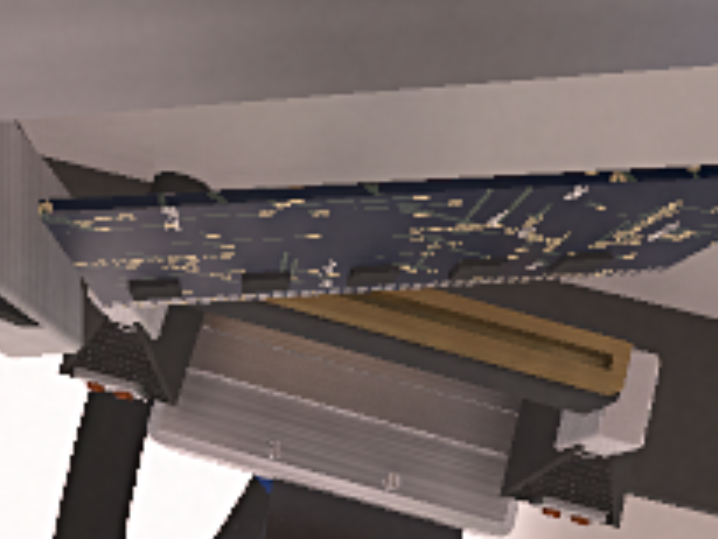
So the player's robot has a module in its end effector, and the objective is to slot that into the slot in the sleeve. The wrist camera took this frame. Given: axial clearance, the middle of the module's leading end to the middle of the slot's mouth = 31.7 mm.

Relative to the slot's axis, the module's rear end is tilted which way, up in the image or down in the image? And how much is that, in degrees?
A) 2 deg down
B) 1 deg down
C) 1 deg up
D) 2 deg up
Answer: A
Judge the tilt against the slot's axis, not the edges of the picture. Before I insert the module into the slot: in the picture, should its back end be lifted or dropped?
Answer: Lifted
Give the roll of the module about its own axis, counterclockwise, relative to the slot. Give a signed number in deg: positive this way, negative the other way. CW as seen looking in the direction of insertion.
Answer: 20
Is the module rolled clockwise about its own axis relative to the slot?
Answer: No
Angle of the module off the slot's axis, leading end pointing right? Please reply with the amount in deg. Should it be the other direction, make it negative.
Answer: -4
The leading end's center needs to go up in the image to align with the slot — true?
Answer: Yes
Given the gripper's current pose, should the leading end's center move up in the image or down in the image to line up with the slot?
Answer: Up
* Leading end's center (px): (391, 284)
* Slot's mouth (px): (384, 300)
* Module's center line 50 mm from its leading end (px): (464, 186)
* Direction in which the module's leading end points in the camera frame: [-0.12, 0.20, 0.97]
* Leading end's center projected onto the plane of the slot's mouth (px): (376, 326)
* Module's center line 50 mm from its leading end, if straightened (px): (431, 169)
